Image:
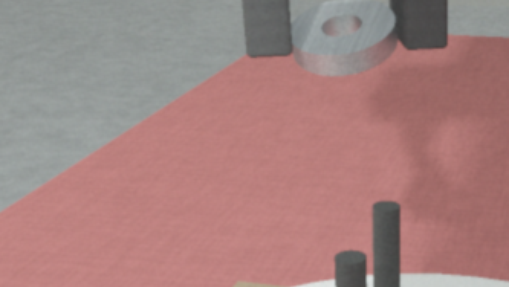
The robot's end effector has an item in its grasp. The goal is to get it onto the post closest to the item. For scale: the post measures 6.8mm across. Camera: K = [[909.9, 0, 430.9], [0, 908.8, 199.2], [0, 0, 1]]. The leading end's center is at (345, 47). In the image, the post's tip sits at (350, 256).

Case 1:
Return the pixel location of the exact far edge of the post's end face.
(350, 249)
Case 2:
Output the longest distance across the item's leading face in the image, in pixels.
106
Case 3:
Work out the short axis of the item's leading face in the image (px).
56
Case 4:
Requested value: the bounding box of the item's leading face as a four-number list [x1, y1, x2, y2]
[293, 19, 397, 77]
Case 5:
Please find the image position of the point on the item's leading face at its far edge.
(342, 20)
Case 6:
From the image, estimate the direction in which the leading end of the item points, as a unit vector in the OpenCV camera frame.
[0.10, 0.74, 0.66]
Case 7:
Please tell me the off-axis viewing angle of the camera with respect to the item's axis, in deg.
59
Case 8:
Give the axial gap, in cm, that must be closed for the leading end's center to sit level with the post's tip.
4.43 cm
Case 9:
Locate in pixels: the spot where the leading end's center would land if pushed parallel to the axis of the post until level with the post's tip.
(350, 258)
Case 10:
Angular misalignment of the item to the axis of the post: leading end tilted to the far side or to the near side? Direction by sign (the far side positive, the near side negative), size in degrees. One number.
19
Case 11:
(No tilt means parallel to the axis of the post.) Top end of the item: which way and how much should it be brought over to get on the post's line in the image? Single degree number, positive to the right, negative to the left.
8°
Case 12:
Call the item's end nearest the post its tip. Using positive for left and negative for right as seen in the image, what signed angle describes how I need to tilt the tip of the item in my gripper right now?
8°
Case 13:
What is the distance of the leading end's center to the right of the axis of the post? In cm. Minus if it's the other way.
0.01
